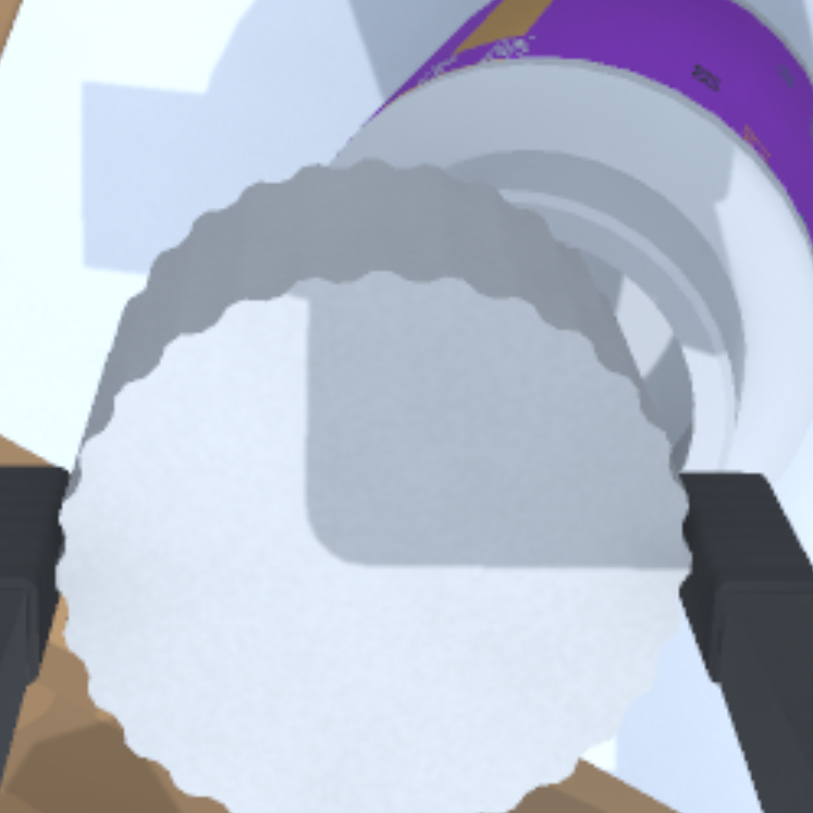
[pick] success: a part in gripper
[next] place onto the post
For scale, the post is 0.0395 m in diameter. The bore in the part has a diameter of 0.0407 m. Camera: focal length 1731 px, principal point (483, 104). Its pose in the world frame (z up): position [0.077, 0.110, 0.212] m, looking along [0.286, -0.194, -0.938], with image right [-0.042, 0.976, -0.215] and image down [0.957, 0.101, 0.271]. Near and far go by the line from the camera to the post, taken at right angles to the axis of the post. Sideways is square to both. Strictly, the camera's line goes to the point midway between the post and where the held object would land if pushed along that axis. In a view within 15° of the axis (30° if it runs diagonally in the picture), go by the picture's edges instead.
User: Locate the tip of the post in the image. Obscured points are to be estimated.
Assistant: (514, 400)
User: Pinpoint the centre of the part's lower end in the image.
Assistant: (369, 410)
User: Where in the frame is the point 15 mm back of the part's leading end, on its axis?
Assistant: (374, 492)
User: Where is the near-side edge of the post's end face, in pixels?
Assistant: (610, 230)
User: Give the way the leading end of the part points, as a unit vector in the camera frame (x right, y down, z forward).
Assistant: [-0.09, -0.26, 0.96]
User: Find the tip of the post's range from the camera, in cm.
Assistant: 15.8 cm
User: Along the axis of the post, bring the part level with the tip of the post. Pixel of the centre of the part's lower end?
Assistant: (390, 377)
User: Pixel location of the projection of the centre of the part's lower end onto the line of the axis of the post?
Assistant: (498, 435)
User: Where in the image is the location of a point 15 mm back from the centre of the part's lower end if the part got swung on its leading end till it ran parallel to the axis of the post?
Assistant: (317, 493)
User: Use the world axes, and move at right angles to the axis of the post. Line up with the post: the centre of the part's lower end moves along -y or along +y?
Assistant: +y
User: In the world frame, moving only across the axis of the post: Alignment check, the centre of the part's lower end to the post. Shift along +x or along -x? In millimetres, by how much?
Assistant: 0.6 mm +x
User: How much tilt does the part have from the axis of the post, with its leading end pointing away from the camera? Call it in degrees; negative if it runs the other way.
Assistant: +8.8
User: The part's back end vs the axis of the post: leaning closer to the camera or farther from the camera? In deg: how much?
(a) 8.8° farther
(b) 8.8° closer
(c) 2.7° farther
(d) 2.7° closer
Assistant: b
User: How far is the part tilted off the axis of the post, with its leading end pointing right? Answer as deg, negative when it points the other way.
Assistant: -15.1
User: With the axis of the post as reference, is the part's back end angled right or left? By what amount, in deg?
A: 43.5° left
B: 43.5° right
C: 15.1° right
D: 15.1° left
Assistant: C
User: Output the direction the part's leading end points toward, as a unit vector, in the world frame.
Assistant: [0.03, -0.30, -0.95]
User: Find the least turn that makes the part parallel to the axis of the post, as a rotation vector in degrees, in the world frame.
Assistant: [17, 2, 0]
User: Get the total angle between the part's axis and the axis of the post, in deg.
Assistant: 17.5
